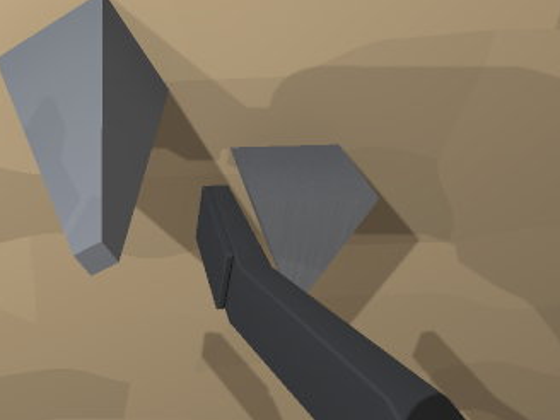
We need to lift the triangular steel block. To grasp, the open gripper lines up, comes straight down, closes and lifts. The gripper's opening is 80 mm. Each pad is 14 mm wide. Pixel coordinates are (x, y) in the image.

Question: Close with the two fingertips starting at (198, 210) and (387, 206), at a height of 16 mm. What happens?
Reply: It's held firmly, and lifts cleanly.
